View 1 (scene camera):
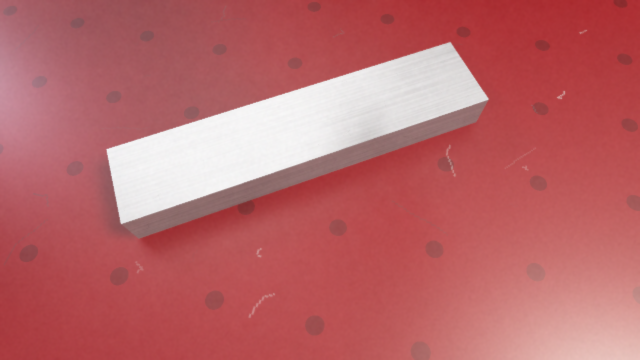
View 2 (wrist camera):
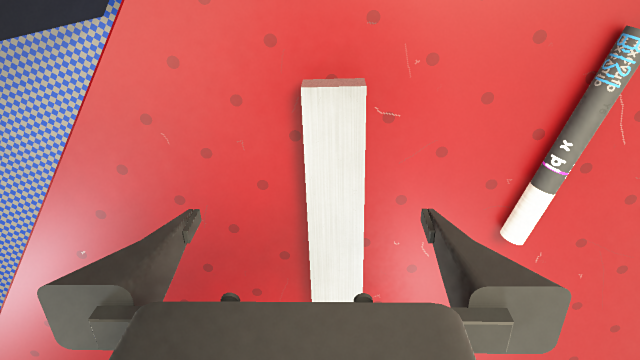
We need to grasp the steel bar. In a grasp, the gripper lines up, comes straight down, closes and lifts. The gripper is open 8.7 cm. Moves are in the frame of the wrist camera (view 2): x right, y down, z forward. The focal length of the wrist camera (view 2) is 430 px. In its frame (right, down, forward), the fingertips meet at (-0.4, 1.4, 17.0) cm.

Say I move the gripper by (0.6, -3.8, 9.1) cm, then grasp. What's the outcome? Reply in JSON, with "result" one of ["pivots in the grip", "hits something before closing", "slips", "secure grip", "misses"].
{"result": "pivots in the grip"}
